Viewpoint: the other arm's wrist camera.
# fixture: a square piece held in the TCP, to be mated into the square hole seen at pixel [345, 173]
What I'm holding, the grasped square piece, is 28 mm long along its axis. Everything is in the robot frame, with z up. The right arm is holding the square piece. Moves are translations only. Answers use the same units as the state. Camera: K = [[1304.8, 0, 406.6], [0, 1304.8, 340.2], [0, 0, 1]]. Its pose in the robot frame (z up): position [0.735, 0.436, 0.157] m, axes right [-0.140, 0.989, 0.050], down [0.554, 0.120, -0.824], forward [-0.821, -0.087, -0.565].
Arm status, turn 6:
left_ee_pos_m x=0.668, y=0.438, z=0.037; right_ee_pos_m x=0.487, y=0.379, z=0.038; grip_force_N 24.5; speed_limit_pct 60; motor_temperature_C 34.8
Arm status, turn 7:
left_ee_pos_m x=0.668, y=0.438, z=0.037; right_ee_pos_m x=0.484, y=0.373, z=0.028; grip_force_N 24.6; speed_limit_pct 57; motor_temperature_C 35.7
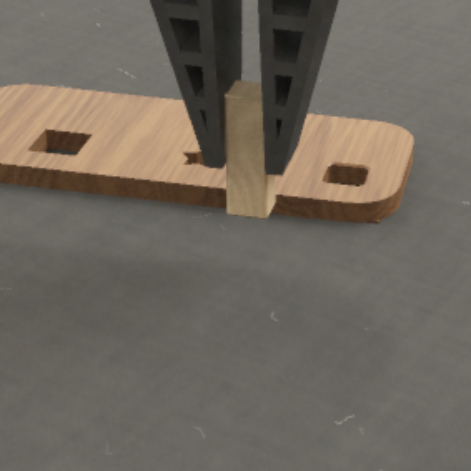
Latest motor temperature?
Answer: 35.7 C
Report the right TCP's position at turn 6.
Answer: x=0.487, y=0.379, z=0.038
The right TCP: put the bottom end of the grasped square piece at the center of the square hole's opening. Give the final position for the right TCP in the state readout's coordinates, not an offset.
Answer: x=0.443, y=0.387, z=0.018
